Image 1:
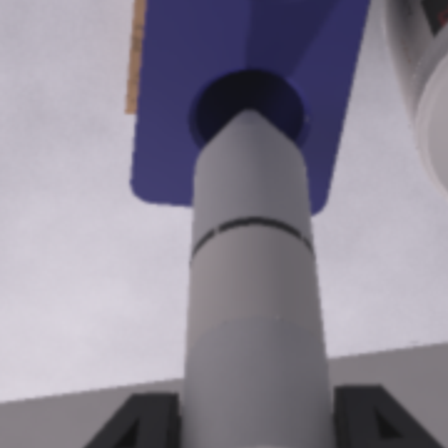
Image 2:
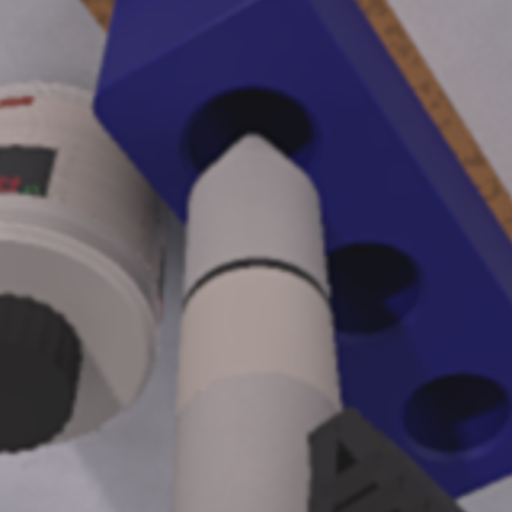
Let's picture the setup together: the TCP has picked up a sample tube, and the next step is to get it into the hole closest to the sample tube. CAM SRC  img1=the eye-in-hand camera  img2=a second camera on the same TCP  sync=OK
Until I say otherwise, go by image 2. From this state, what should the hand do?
It's lined up and straight, so slide it straight in.
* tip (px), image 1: (249, 121)
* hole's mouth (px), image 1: (250, 120)
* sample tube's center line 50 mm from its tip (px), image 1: (254, 300)
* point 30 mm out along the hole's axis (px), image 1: (253, 217)
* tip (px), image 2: (252, 148)
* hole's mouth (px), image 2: (251, 148)
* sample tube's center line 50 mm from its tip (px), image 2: (257, 355)
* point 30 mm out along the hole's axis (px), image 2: (253, 259)
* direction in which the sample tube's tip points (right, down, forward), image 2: [-0.05, -0.52, 0.85]
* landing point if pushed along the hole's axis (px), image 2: (252, 147)
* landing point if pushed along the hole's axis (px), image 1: (249, 120)
